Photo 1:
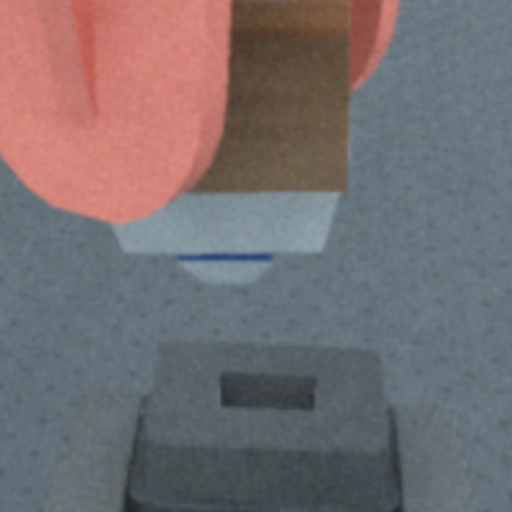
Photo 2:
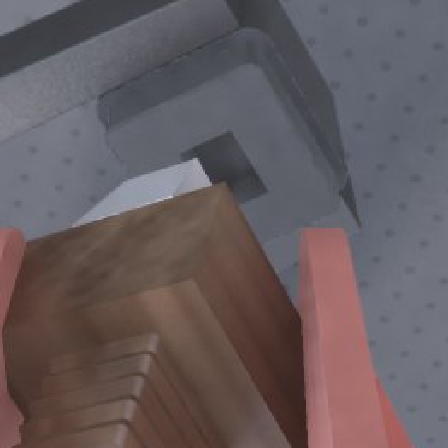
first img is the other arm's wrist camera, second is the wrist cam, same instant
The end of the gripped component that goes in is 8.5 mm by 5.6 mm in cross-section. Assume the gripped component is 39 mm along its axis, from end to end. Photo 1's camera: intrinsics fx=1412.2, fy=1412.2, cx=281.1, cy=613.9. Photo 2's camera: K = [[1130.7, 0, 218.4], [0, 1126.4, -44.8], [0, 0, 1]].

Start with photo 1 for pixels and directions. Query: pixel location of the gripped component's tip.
x=229, y=273
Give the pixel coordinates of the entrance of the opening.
x=268, y=391
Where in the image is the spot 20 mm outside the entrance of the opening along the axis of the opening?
x=277, y=195
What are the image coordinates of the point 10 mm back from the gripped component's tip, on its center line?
x=222, y=178
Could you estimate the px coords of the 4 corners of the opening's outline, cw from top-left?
x=221, y=371, x=317, y=376, x=318, y=410, x=217, y=406
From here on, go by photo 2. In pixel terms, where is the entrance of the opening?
x=224, y=173
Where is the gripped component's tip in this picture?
x=210, y=207
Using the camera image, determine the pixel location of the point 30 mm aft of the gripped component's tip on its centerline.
x=136, y=425
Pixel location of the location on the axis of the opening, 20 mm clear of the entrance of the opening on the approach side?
x=225, y=285
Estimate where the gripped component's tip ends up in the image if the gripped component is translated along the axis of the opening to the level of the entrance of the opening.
x=211, y=145
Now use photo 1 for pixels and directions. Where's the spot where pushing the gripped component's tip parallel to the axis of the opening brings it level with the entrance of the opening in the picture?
x=227, y=386
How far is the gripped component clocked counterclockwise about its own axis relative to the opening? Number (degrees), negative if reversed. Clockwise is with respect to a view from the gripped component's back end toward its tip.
-2
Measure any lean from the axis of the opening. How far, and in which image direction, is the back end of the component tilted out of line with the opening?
5° to the left
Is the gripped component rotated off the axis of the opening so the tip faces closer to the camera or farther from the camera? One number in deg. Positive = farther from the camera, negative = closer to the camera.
10
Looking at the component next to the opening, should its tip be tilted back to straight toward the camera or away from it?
Its tip should be tilted back toward the camera.
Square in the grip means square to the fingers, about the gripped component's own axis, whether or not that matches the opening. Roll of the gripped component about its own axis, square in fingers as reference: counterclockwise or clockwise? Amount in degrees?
Counterclockwise, 27°
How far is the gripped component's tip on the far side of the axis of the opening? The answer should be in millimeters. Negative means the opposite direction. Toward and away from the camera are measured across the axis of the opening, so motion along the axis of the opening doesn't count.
0.5
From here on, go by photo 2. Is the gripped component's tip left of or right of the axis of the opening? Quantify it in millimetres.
Left, 1.6 mm
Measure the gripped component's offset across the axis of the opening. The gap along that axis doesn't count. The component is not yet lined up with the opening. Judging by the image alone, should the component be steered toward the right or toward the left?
Toward the right
